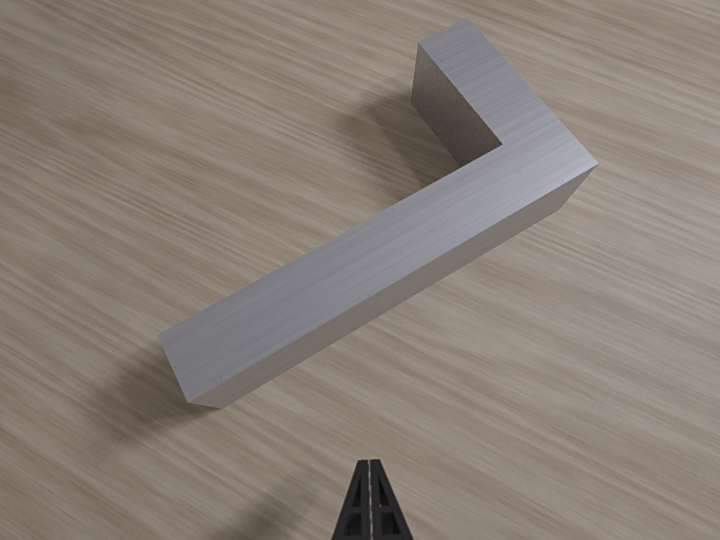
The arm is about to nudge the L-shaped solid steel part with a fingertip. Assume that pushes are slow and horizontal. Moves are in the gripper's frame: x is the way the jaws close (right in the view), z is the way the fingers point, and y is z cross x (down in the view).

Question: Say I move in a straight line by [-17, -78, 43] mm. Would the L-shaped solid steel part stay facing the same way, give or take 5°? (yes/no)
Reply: no
